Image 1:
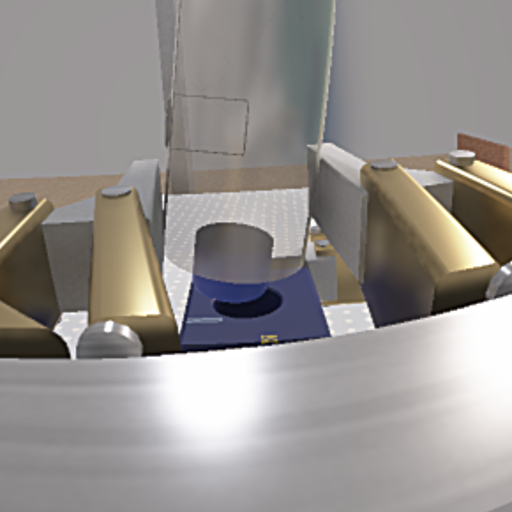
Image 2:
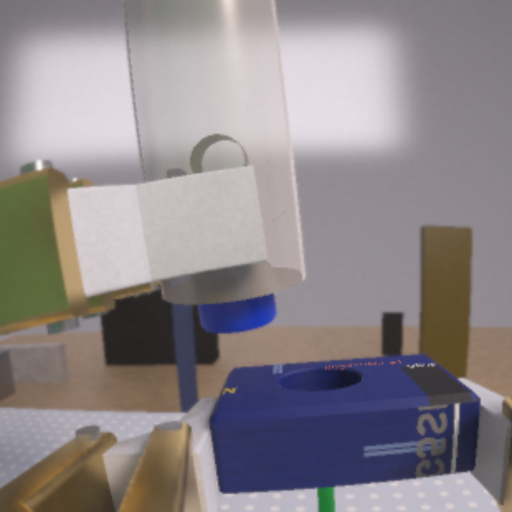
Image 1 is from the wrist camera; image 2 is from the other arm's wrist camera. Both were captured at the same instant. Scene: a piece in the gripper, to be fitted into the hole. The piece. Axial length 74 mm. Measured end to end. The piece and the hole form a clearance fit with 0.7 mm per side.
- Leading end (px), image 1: [229, 284]
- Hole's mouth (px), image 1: [247, 300]
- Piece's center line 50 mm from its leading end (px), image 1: [253, 48]
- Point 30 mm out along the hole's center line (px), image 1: [240, 189]
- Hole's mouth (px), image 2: [320, 377]
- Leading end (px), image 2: [239, 320]
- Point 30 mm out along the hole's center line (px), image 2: [310, 235]
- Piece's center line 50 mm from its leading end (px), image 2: [207, 87]
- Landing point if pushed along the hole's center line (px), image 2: [244, 378]
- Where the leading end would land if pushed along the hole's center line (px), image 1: [232, 334]

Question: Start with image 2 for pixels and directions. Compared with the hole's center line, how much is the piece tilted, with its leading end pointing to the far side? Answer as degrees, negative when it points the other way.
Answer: 9.4

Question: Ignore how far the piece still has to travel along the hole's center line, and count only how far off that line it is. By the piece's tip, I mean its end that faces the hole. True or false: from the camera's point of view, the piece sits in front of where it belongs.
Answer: False

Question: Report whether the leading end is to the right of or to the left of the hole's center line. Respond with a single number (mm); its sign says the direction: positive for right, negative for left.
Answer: -16.4

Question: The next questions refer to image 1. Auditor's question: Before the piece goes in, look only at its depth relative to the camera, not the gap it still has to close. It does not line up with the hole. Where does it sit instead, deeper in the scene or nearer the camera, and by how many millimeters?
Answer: Nearer the camera, 16.4 mm

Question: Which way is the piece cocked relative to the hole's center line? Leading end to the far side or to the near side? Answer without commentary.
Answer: Far side

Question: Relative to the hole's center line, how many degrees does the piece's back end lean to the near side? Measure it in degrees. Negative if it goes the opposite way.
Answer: 2.2
